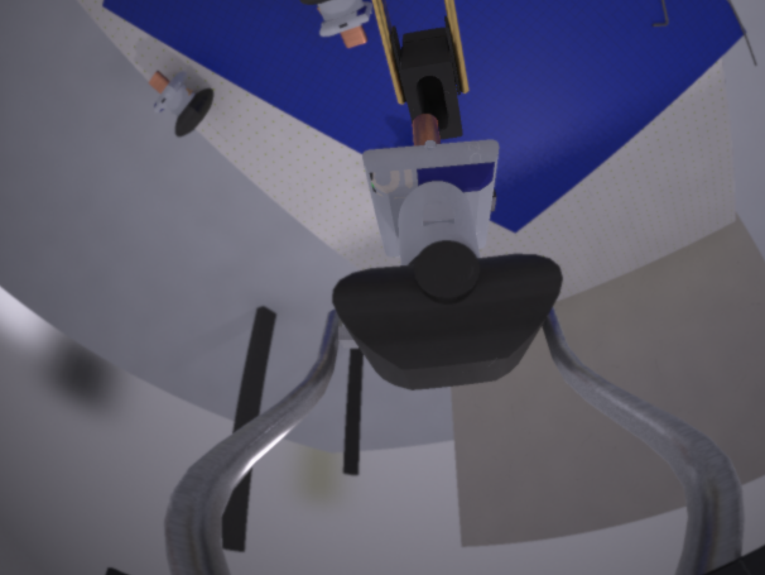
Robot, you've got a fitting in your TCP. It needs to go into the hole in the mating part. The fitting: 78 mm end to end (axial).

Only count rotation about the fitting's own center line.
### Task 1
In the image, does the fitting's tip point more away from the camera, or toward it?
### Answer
away
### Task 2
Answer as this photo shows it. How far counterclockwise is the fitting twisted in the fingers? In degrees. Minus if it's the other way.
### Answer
0
